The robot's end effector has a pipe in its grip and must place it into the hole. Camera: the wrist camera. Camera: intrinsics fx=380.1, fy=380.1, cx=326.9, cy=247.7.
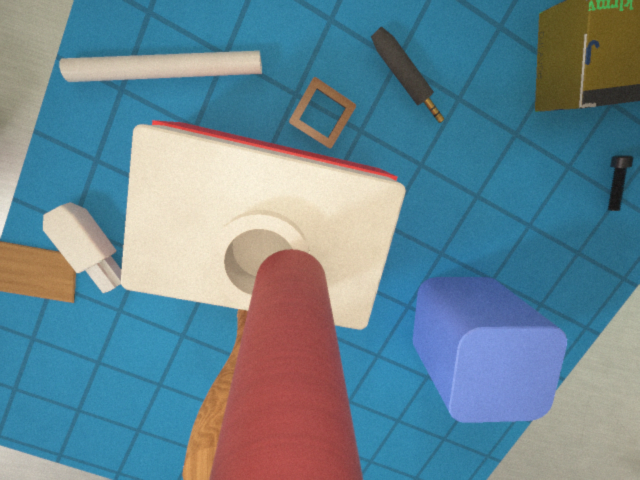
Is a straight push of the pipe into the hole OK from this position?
No. Swing the pipe's back end 3° toward the viewer, pivoting on its tip. Shift the pipe 12 mm to the left and 5 mm toward the viewer. Then push it straight in.
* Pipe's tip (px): [291, 282]
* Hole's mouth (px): [260, 263]
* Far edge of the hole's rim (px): [255, 295]
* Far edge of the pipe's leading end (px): [285, 312]
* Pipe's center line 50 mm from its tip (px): [289, 370]
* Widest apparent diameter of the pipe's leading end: 70 px
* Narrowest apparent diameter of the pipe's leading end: 63 px
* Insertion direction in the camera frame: [-0.07, -0.29, 0.95]
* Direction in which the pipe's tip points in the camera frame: [-0.08, -0.34, 0.94]
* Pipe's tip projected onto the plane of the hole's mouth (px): [291, 279]
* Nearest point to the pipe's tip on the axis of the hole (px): [259, 265]
